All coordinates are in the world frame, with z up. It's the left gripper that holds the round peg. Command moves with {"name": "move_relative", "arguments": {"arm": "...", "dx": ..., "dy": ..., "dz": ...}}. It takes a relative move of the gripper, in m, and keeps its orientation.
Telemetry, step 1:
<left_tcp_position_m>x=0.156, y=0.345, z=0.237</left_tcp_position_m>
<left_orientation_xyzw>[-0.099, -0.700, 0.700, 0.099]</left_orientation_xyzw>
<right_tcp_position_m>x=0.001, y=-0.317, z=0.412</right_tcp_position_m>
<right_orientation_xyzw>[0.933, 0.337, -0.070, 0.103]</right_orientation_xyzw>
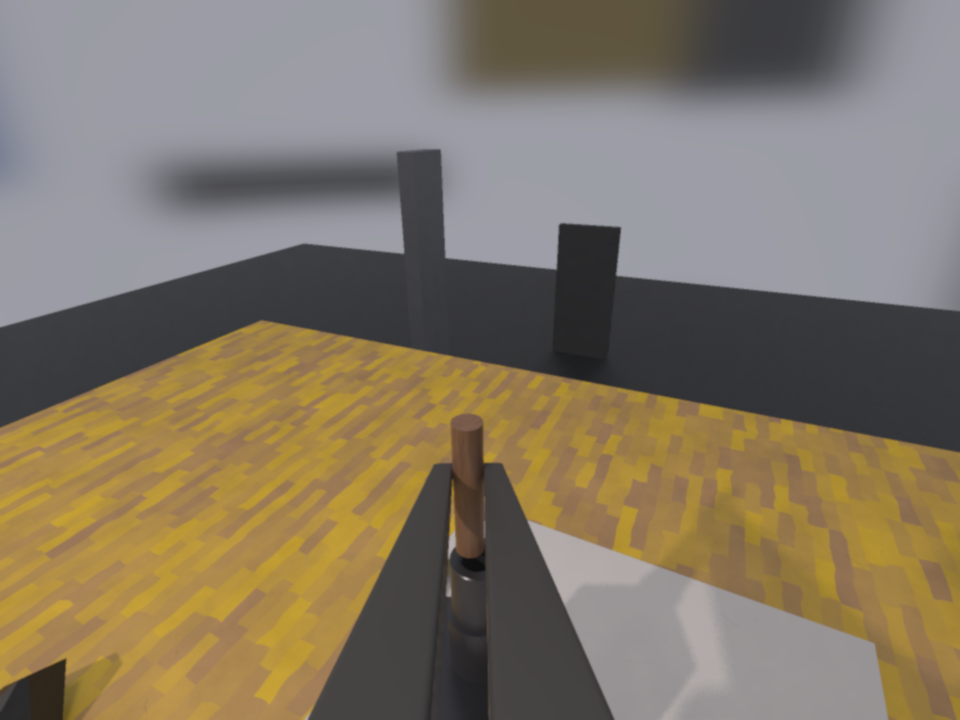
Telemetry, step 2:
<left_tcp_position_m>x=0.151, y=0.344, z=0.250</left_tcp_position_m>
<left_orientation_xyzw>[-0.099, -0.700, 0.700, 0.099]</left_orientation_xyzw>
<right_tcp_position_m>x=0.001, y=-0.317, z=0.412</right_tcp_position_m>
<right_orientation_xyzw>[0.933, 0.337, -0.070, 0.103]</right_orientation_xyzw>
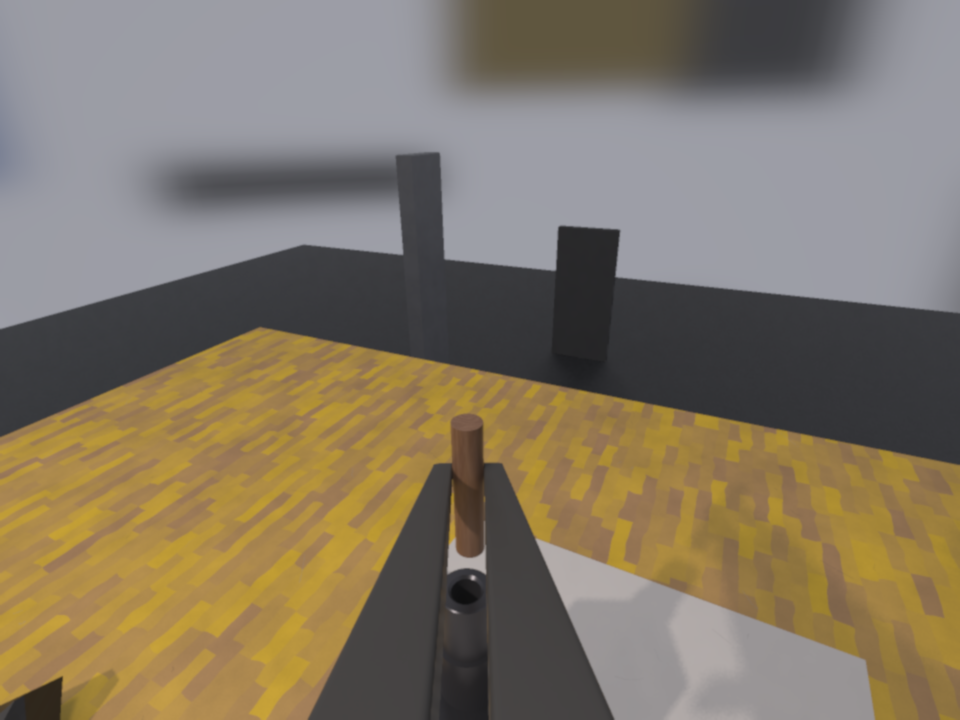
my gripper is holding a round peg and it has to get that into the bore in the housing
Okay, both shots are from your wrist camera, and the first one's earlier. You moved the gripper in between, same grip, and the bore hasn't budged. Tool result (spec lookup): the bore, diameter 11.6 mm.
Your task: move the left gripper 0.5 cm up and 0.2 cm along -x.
{"name": "move_relative", "arguments": {"arm": "left", "dx": -0.002, "dy": 0.000, "dz": 0.005}}
